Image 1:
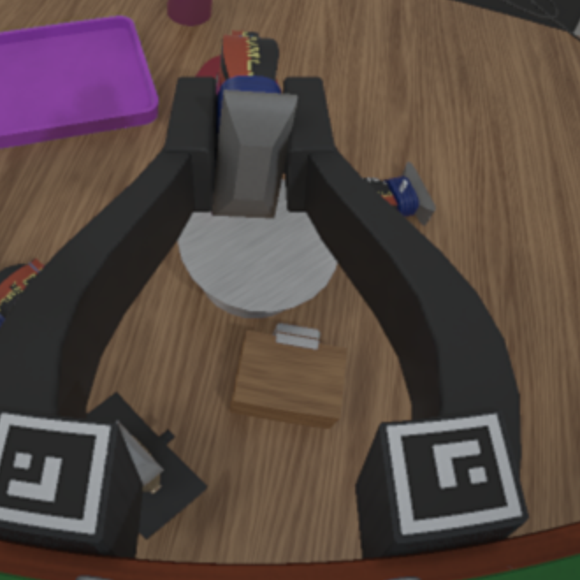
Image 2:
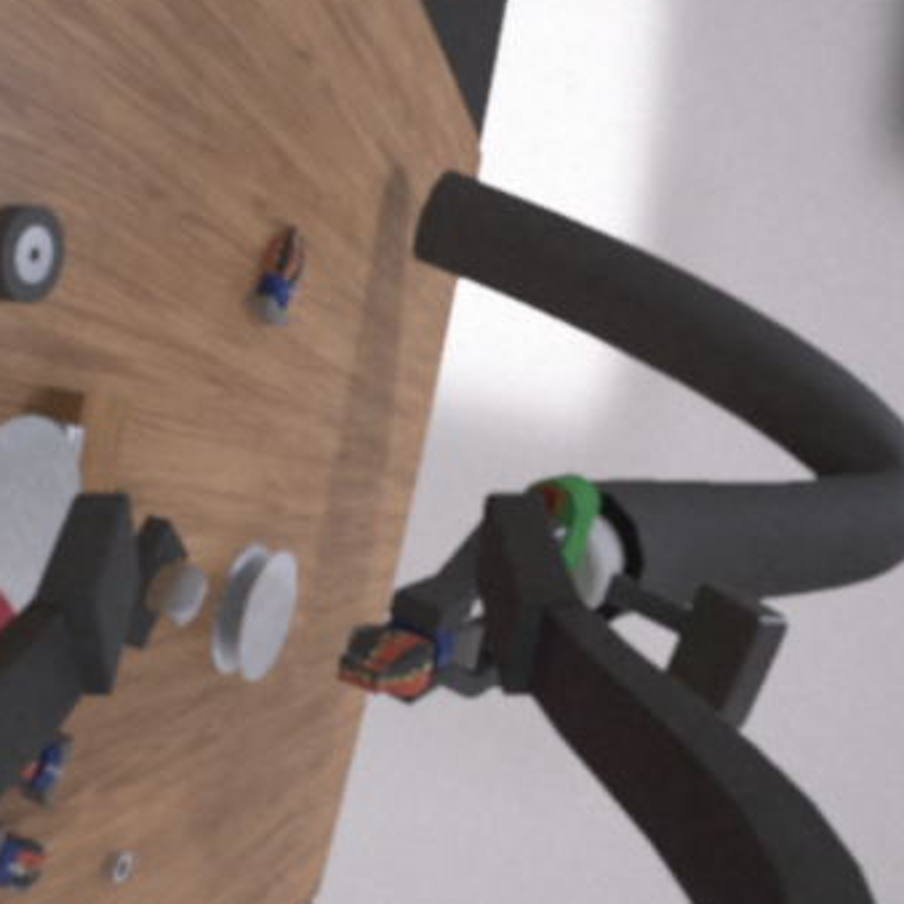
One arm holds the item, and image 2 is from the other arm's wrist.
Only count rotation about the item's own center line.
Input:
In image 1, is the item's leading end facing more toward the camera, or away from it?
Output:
Away
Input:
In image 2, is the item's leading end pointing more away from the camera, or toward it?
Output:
Toward
